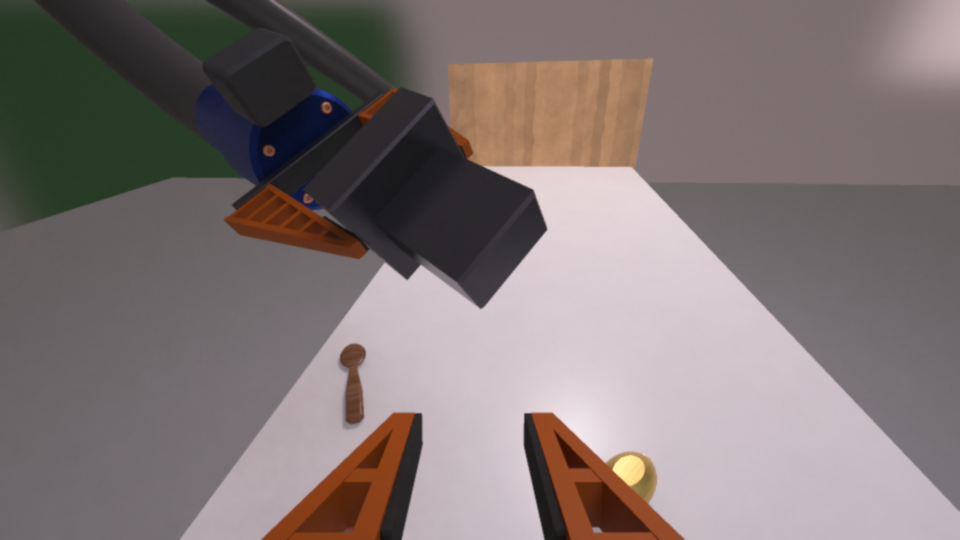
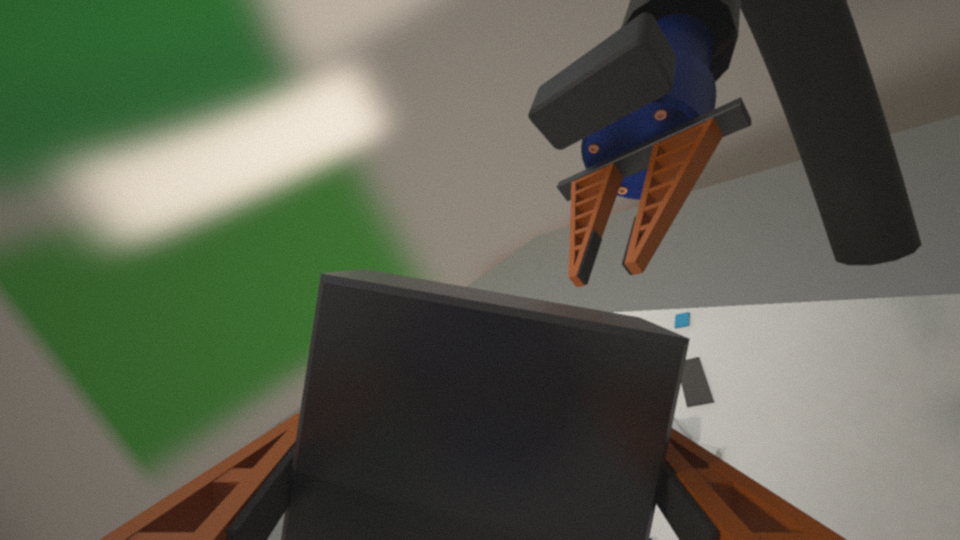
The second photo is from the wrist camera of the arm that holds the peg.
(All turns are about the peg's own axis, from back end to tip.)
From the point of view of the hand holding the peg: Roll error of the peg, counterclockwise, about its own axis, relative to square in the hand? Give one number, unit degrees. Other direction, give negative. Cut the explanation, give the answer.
-9.7
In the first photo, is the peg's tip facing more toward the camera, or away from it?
toward
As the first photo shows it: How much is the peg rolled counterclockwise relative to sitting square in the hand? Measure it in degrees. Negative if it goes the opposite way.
9.7
